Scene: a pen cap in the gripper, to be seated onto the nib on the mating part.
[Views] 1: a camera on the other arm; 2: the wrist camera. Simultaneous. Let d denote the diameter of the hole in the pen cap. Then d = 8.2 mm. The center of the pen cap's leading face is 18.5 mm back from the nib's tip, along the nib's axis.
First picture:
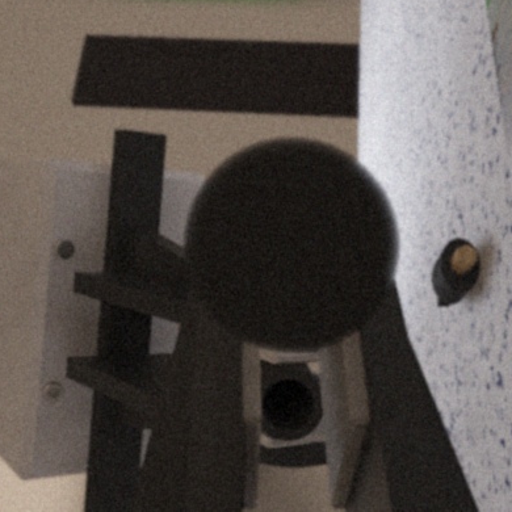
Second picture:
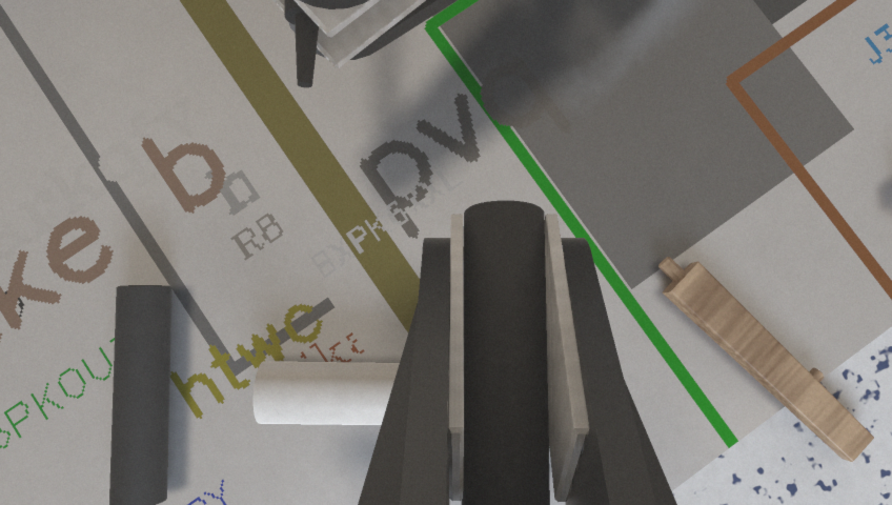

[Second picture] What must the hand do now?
Swing the pen cap's tail end 5.4 degrees away from the camera, pivoting on its leading end. Move the pen cap 2.94 cm left. Then guide it straight on.
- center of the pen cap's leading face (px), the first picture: [288, 404]
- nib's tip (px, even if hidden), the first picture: [288, 221]
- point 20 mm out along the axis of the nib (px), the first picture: [288, 219]
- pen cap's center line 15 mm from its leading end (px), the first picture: [280, 382]
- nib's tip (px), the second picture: [304, 85]
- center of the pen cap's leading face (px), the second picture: [503, 211]
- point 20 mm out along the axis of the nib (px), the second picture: [300, 219]
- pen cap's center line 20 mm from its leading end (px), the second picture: [504, 350]
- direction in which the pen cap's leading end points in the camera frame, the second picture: [0.01, -0.97, 0.22]
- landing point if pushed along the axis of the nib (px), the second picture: [503, 90]
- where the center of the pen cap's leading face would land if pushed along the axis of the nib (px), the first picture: [288, 437]
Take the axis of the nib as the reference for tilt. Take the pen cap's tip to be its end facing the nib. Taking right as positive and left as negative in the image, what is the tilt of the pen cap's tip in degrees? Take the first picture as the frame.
5.4°
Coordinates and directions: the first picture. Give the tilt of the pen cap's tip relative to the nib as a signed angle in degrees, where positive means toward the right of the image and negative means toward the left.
+5.4°
